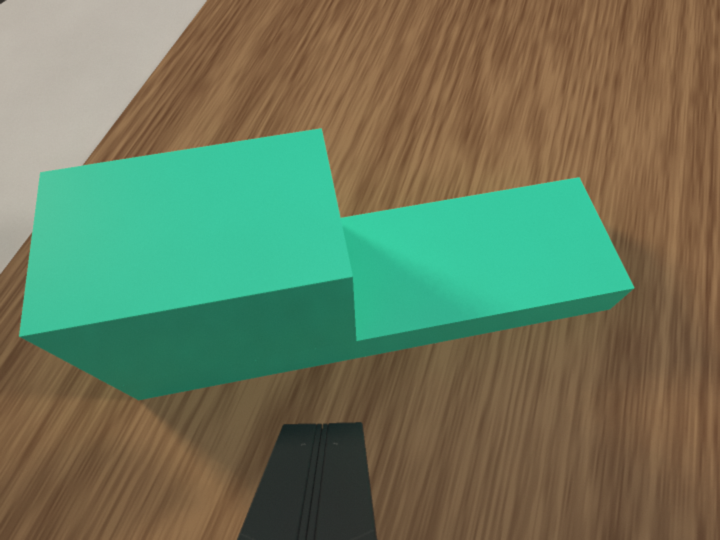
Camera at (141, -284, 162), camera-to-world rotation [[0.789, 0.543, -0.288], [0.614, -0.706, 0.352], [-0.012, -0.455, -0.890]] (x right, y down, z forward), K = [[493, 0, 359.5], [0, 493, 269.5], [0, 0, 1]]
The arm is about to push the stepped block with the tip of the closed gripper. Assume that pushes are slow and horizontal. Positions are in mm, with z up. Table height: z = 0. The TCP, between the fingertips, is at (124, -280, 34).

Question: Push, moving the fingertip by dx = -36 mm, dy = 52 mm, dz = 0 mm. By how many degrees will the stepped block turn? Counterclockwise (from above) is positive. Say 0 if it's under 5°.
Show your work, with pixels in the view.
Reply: The push goes from (324, 460) to (342, 238).
In the view, it goes mostly up.
The center of mass is at (295, 274). Projected to the push's height, it's at (291, 261).
The push's line passes right of the center of mass.
Pushing up, right of the center of mass, turns it counterclockwise.
Answer: 24
